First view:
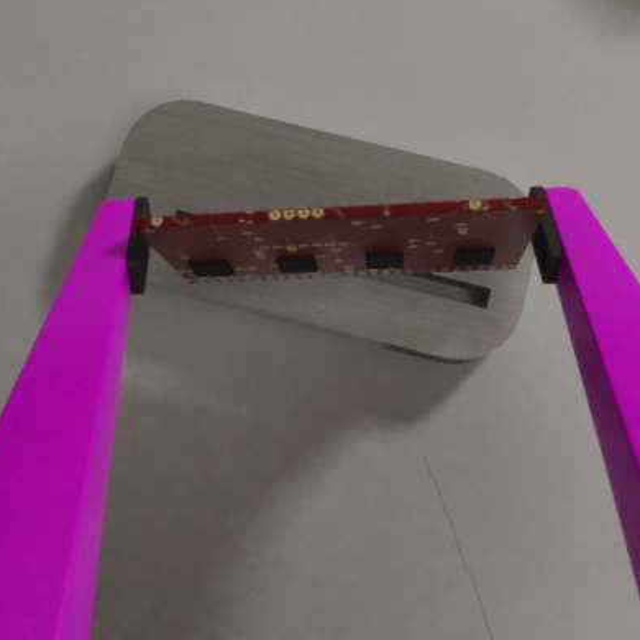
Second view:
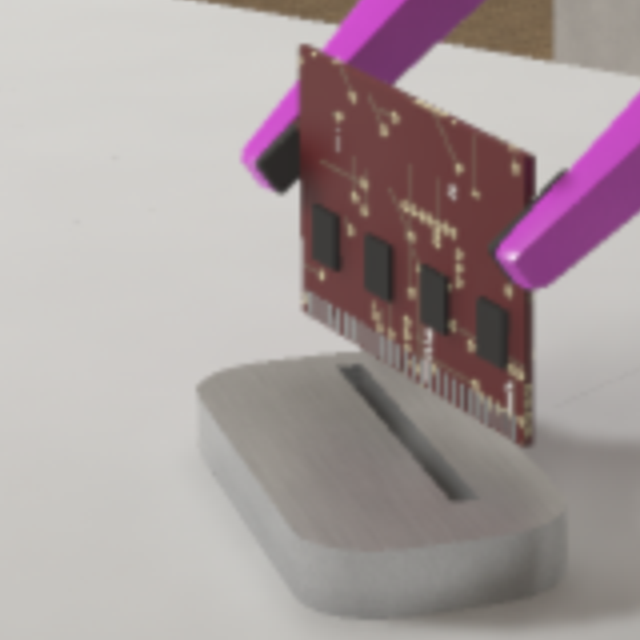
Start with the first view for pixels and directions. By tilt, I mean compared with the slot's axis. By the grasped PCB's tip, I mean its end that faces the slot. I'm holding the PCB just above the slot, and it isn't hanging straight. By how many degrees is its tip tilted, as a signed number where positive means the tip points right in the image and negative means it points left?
5°

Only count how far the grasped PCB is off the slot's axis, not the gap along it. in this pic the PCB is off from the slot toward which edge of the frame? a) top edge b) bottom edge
b

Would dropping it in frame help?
No

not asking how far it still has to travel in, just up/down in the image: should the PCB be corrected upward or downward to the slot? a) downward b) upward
b

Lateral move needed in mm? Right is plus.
-3.5 mm

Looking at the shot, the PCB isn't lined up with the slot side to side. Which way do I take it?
Left

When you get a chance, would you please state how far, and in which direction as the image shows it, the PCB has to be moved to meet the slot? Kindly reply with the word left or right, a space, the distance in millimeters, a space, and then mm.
left 3.5 mm

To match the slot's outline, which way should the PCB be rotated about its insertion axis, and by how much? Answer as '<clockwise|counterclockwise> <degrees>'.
clockwise 16
